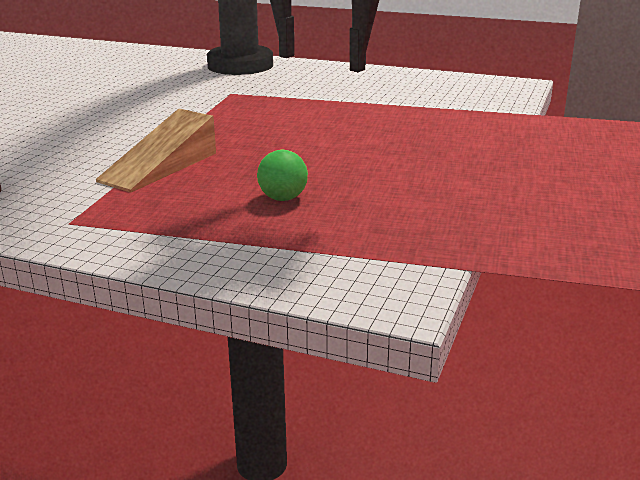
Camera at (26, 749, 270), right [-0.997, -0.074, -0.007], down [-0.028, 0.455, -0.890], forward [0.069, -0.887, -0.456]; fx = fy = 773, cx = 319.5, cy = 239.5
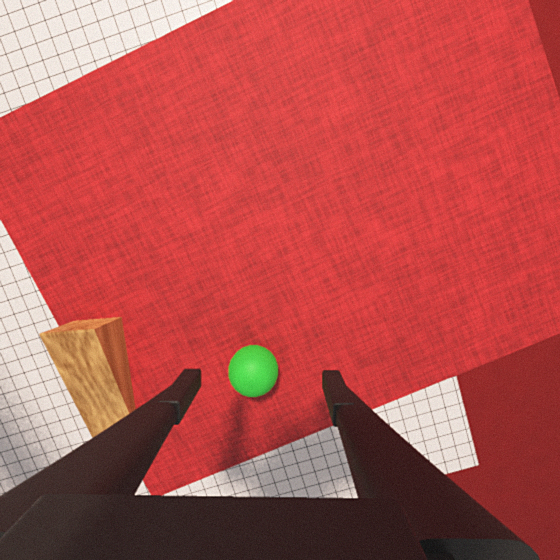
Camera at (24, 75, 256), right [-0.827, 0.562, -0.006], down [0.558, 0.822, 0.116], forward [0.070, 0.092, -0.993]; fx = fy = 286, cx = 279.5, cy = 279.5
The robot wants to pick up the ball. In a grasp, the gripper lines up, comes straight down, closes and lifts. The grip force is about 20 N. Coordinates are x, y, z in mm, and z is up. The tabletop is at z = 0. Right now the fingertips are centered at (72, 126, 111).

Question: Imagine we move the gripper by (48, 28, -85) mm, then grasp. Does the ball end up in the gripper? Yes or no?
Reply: No

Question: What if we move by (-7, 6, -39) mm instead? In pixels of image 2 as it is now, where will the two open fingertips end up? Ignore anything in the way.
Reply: (232, 352) and (327, 353)

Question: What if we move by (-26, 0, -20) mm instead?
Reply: (246, 339) and (354, 340)
